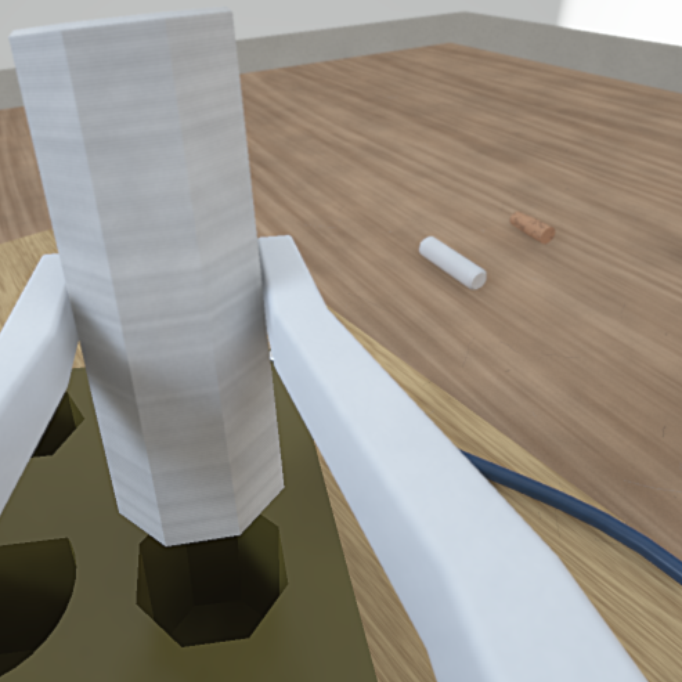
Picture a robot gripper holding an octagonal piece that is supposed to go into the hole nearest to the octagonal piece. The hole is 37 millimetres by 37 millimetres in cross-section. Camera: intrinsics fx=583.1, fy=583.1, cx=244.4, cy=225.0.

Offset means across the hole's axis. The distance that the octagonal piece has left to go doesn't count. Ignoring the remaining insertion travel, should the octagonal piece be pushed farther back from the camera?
No.

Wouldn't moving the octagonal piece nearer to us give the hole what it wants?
Yes

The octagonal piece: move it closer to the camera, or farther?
Closer

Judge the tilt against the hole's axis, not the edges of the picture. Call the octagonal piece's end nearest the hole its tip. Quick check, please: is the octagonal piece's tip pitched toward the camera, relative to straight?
Yes

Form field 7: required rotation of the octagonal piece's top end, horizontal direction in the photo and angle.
Right, 3°

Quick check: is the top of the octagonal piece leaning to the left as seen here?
Yes.

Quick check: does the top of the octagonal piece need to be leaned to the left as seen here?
No.
